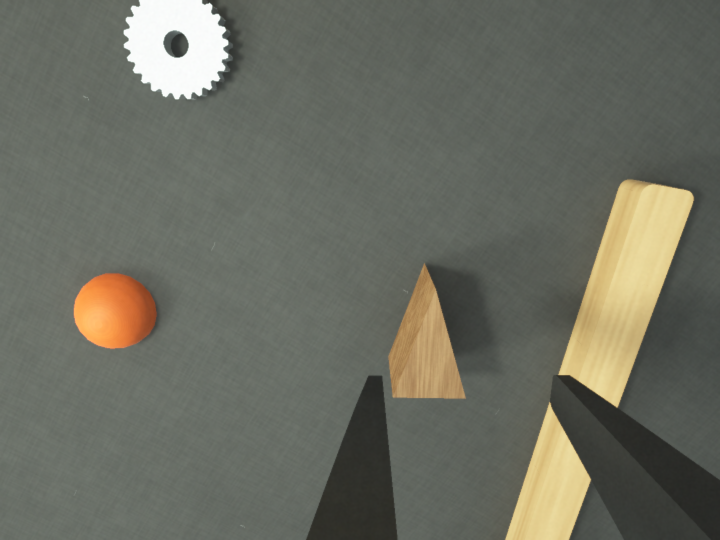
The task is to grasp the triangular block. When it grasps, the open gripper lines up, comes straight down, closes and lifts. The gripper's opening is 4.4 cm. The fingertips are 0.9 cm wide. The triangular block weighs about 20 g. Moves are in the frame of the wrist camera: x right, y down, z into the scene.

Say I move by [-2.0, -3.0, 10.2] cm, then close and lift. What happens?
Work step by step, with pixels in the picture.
Open fingertips: [328, 273] and [423, 272]
Their height above the table: 1.6 cm
Way in: a finger hits the triangular block at [435, 297].
Answer: A finger hits the triangular block on the way in.
